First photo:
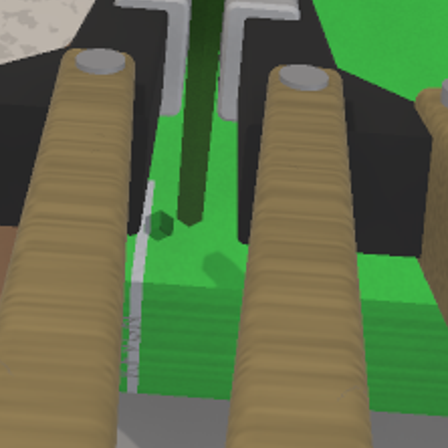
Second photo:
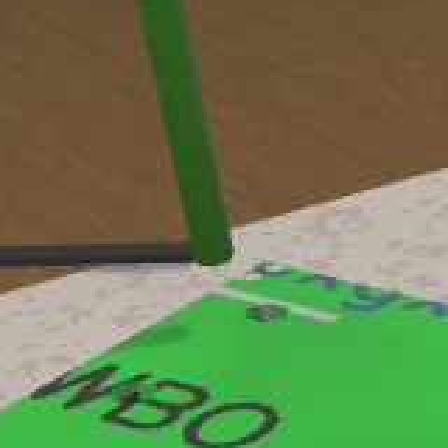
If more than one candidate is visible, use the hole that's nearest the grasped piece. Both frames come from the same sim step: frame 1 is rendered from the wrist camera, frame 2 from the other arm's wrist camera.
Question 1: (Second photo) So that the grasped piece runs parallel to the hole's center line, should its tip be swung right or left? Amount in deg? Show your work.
Tip at (215, 260)
20 mm back along its center line: (177, 84)
If it were straight, that would be at (194, 86)
The difference has a component of 16.8 px left
At about 9.43 px/mm, that's 16.8 / 9.43 = 1.8 mm
Its top leans asin(1.8 / 20) = 5° that way, so its tip points right
=> 5 deg left

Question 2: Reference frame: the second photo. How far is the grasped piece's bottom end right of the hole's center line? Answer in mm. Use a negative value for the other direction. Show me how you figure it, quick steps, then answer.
Tip at (215, 260), hole at (267, 313)
Gap along the axis ≈ 7.8 mm
Pushed straight in, it lands at (223, 324)
Its miss has a component of 44.9 px left
Scale that way ≈ 8.79 px/mm
Offset = 44.9 / 8.79 = 5.1 mm
=> -5.1

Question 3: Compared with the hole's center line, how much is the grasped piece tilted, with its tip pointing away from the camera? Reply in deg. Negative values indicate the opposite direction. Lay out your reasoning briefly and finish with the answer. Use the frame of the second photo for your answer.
If it were straight, the grasped piece would be seen about 67° from end-on
It's seen about 72° from end-on
Its top leans 72 - 67 = 5° farther from the camera, so its tip points closer to the camera
=> -5

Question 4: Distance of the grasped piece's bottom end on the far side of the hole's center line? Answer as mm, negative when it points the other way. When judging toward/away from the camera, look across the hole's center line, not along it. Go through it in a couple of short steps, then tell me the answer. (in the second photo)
The second photo: tip at (215, 260), hole at (267, 313)
The first photo: tip at (190, 213), hole at (159, 225)
Let g be the gap along the axis, d the offset away from the second photo's camera, and s the offset to the right in the second photo
s ≈ -5.1 mm
In the second photo it looks 6.3 mm out along the axis: 0.91 g + 0.41 d = 6.3
In the first photo it looks 4.8 mm across the axis (right is positive): -0.79 d - 0.62 s = 4.8
Solving: g = 7.9 mm, d = -2.1 mm
=> -2.1
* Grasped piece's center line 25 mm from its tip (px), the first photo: (197, 128)
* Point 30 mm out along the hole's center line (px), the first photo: (166, 106)
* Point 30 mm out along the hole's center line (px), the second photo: (239, 57)
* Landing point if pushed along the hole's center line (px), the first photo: (187, 241)

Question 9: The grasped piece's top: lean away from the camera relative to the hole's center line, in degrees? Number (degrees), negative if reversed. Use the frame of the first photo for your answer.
-7

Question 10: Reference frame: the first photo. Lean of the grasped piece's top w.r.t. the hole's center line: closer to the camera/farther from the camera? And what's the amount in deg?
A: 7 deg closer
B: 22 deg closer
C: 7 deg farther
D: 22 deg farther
A

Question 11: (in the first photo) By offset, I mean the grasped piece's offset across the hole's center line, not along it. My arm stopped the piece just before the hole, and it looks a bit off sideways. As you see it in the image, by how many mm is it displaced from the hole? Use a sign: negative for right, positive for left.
-4.9 mm
